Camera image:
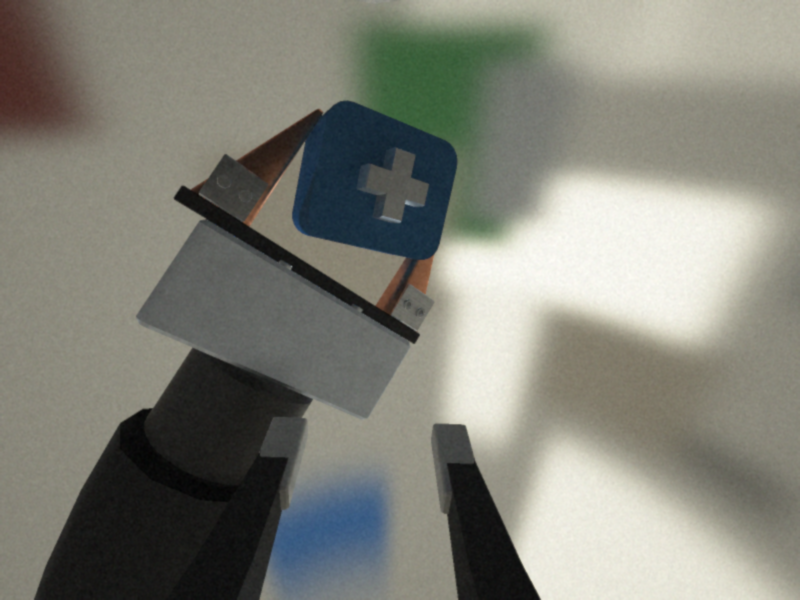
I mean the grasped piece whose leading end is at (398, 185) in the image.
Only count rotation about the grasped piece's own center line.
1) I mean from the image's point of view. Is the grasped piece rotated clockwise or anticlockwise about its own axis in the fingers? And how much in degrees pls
21 degrees anticlockwise

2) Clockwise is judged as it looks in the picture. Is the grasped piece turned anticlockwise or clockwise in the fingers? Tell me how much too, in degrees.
21 degrees anticlockwise

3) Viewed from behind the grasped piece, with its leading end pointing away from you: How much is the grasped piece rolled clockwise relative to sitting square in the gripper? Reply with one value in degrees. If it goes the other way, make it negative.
21

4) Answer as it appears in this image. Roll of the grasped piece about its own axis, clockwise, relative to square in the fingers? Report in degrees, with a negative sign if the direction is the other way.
-21
